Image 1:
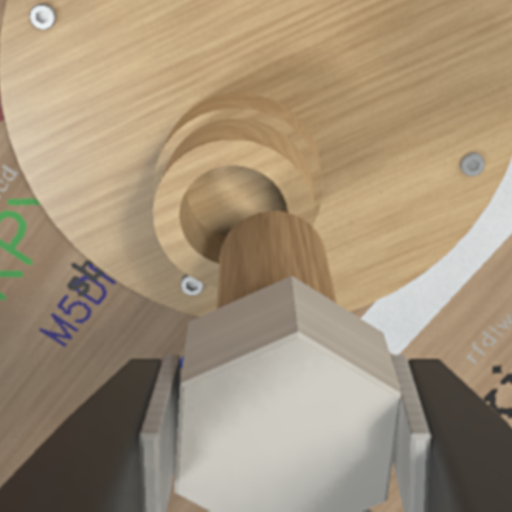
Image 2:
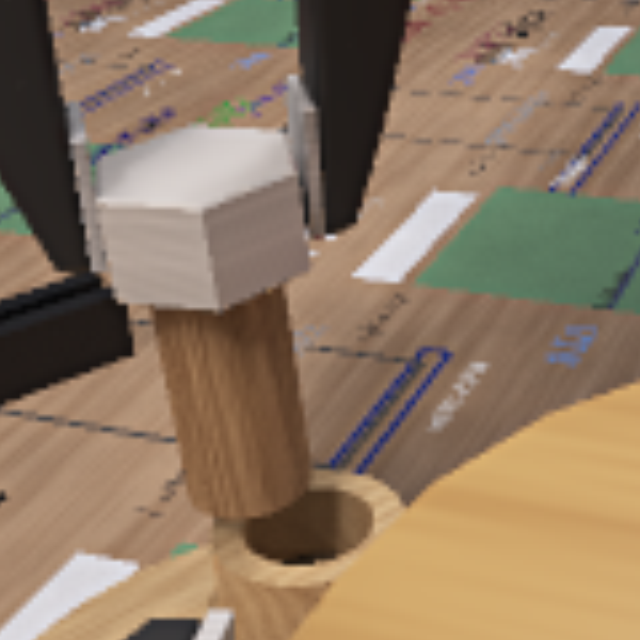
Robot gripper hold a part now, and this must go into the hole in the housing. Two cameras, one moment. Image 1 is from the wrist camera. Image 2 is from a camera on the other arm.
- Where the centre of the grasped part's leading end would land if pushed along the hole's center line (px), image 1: (273, 246)
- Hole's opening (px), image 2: (308, 524)
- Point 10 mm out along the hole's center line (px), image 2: (303, 469)
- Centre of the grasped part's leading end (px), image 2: (250, 480)
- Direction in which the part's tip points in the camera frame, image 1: [-0.05, -0.29, 0.95]
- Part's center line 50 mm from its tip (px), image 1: (286, 433)
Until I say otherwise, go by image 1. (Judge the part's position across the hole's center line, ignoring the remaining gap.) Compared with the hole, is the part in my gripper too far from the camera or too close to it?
It's too far from the camera.
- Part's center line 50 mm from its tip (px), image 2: (197, 179)
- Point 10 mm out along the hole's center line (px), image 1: (230, 239)
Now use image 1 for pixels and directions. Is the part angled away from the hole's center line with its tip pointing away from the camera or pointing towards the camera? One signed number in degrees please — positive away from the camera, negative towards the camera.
1
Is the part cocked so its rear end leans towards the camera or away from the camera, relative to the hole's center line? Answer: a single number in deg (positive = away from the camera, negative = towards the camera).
-1
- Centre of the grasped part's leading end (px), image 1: (273, 260)
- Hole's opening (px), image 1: (233, 216)
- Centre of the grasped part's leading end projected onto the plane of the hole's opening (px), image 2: (254, 513)
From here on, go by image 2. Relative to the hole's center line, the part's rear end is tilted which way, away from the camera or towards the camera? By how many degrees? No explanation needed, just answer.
Towards, 1 deg
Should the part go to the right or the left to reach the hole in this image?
The right
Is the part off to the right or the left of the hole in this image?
The left
